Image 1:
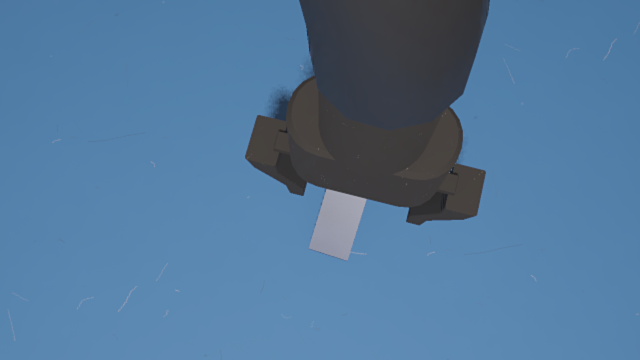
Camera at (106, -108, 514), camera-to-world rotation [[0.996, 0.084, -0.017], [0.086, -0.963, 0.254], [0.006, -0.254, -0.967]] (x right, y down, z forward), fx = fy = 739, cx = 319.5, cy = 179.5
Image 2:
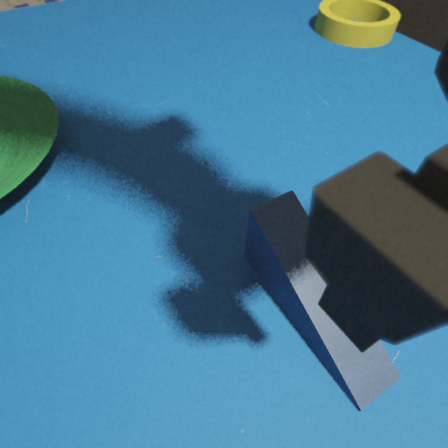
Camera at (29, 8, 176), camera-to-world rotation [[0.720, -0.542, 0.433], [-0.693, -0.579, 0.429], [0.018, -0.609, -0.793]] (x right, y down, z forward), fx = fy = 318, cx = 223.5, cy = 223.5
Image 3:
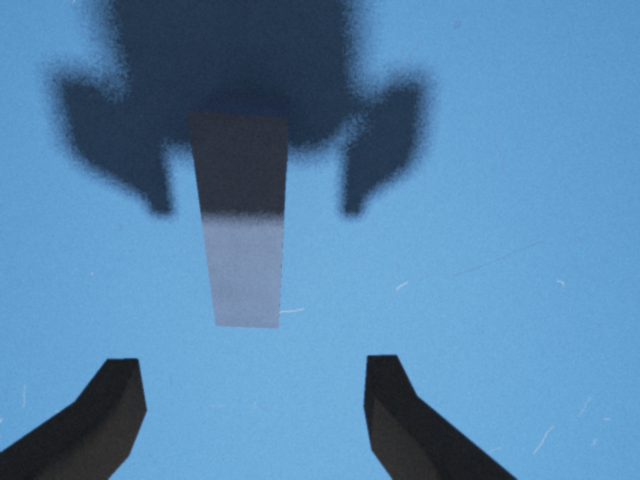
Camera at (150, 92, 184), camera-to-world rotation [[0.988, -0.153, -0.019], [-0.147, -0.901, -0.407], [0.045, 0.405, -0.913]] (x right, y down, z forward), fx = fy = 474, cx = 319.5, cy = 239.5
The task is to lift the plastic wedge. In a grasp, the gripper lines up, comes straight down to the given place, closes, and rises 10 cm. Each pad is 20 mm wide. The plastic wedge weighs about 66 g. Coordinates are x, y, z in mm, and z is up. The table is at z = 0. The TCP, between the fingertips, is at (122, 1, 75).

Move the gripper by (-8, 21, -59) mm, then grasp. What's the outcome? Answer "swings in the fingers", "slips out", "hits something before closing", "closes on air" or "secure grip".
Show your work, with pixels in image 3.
Open fingertips: (151, 241) and (317, 240)
Their height above the table: 16 mm
Way in: clear.
The fingers overlap it by 13 mm from their tips.
Width at the pads: 29 mm
Once gripped, the pads press on it head-on.
Weight: about 66 g
Center of mass: (246, 199), 17 mm horizontally from the middle of where it's gripped
The pads can hold that.
Answer: secure grip

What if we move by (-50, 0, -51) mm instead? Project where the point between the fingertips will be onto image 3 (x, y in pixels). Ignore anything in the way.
(138, 314)

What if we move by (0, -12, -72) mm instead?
(273, 293)
